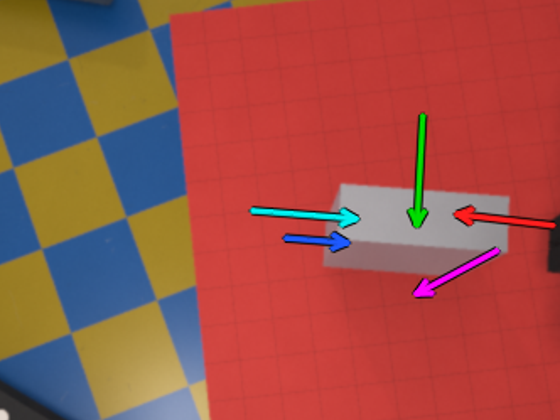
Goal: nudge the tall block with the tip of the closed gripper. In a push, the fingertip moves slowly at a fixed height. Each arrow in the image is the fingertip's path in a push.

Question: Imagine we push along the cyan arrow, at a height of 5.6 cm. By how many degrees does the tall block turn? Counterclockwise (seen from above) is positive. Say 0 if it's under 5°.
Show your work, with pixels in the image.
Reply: The push goes from (252, 210) to (355, 218).
In the image, it goes mostly right.
The center of mass is at (405, 235). Projected to the push's height, it's at (418, 222).
The push's line passes through the center of mass.
Pushing right, through the center of mass, slides it with almost no turn.
Answer: 0
